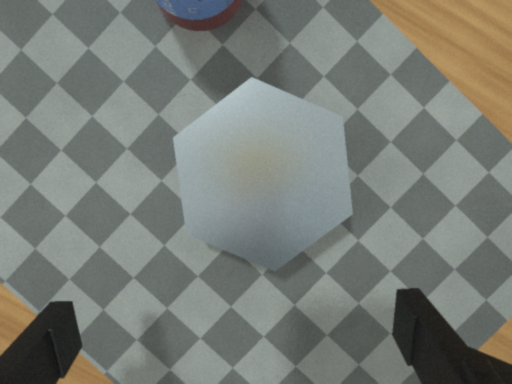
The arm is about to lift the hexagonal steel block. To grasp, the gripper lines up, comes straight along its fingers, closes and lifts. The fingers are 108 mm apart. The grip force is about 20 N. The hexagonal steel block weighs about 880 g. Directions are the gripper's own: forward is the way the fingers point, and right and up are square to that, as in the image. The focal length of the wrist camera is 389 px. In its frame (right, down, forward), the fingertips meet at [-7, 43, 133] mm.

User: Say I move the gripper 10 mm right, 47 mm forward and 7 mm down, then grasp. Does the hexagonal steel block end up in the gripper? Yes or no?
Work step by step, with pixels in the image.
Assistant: Open fingertips: [144, 269] and [378, 260]
Their height above the table: 10 mm
Way in: clear.
The fingers overlap it by 15 mm from their tips.
They meet a corner or a slope.
That's too steep for friction to hold.
Answer: No

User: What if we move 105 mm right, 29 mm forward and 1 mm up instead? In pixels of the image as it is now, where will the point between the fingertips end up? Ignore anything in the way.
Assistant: [494, 262]

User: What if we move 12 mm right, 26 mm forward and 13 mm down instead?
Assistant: [269, 303]

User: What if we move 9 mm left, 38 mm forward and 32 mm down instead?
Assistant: [223, 323]

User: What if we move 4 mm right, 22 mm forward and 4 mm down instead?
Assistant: [249, 292]
